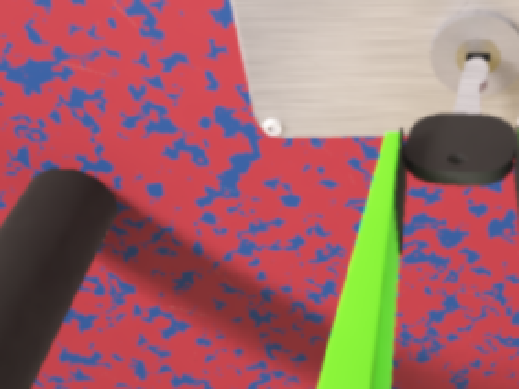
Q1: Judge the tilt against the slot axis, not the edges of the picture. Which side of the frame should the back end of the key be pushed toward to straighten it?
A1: Right
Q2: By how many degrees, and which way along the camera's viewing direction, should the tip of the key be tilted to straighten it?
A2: 6.1° toward the camera
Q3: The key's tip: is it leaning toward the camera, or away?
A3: away
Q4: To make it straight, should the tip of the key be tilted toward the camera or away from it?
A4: The tip should be tilted 6.1° toward the camera.
